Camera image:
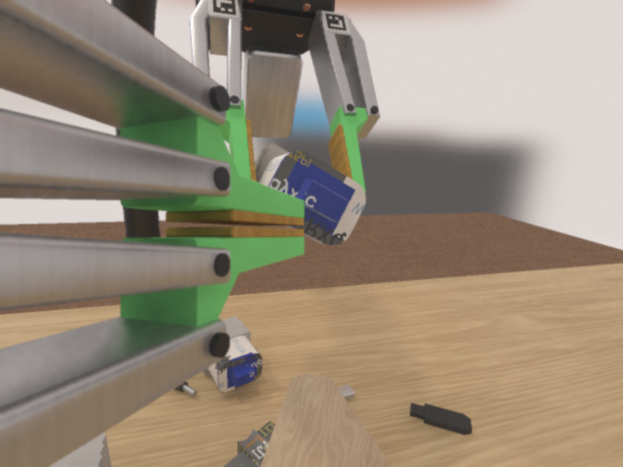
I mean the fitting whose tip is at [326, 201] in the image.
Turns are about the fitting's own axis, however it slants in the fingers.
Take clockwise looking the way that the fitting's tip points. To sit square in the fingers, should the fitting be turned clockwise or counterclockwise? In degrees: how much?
clockwise, 29°
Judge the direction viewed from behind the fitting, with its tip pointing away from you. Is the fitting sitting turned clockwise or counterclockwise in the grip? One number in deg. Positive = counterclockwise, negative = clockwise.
+29
